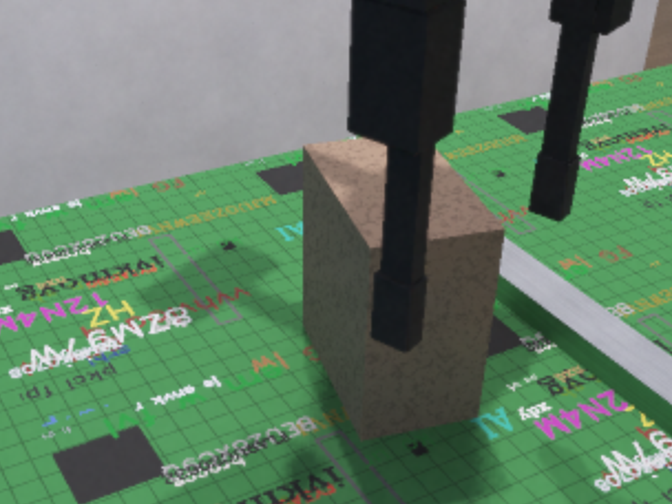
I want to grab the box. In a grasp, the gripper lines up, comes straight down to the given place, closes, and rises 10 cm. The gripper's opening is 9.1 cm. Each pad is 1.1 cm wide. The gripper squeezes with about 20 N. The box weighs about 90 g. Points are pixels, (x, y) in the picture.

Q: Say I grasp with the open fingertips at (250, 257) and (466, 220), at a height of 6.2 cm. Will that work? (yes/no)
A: yes
